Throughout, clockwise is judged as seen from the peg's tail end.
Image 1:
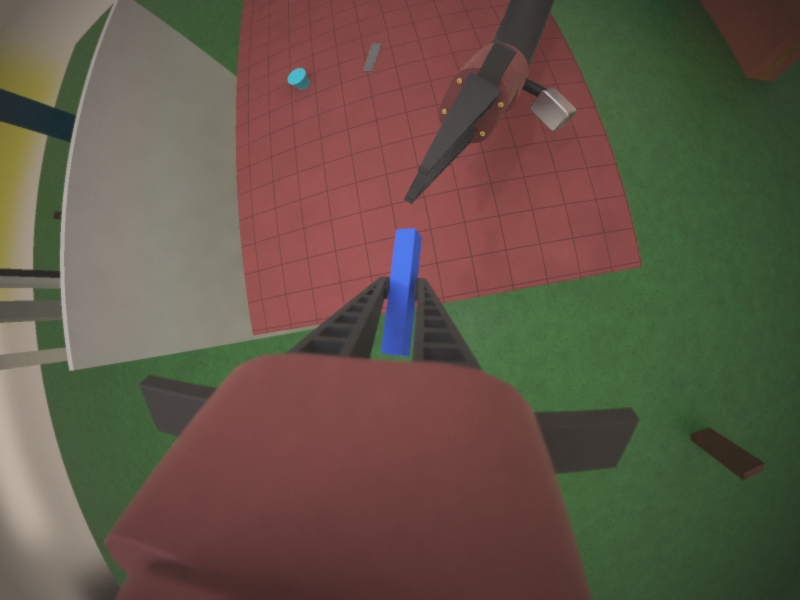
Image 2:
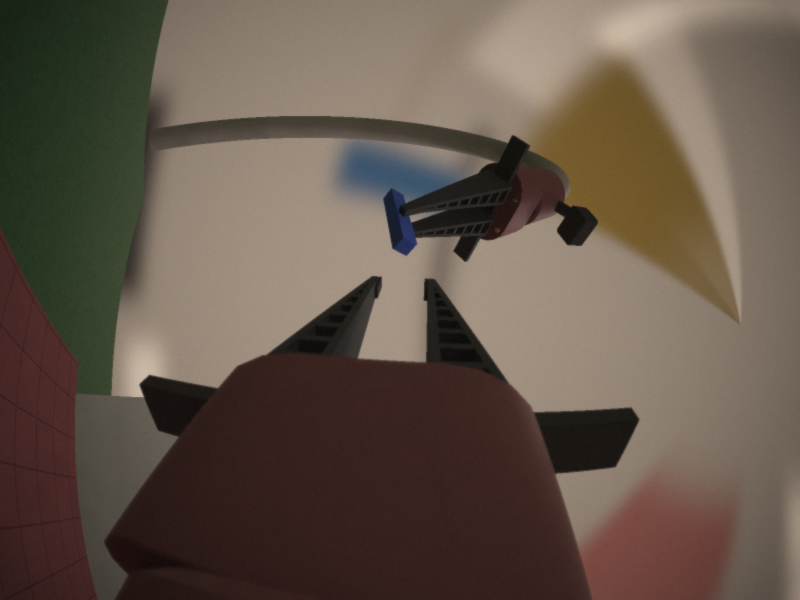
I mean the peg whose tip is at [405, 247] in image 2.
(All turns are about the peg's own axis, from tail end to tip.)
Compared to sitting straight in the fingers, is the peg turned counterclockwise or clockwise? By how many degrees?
20° counterclockwise
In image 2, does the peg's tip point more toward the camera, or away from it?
toward
